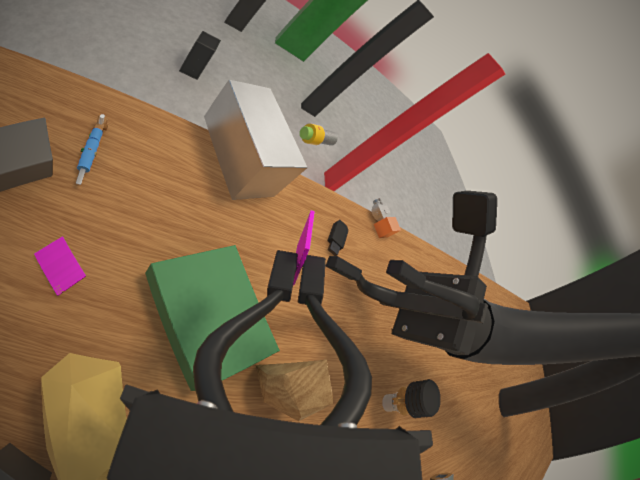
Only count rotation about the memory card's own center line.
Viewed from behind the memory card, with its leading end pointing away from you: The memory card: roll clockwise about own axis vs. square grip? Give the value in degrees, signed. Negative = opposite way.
10
